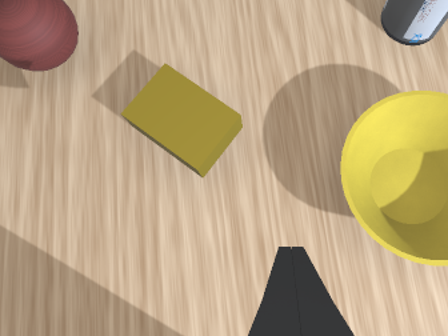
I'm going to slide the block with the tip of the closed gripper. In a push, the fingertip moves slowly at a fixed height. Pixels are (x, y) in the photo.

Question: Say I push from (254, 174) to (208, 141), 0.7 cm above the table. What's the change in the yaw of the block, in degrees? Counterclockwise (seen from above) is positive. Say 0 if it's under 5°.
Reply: 0
